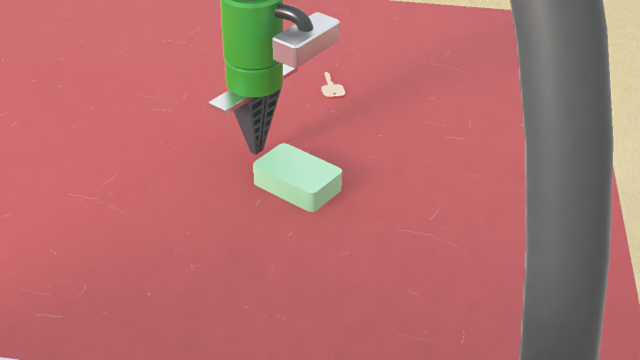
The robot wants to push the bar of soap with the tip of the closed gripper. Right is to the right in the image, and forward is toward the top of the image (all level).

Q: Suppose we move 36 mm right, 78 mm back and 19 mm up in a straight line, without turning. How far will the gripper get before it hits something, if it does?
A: About 24 mm
